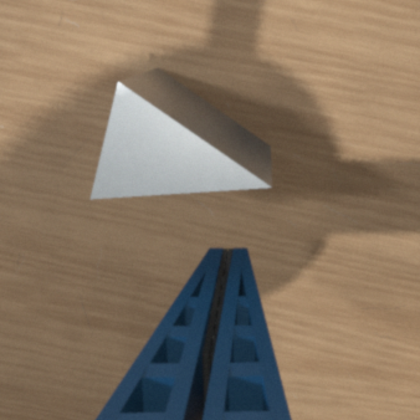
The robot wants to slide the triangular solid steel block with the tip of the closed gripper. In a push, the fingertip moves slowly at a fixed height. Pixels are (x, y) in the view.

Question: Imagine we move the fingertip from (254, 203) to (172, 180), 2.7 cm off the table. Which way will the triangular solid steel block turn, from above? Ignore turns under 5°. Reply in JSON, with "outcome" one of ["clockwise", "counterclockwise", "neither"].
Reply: {"outcome": "neither"}
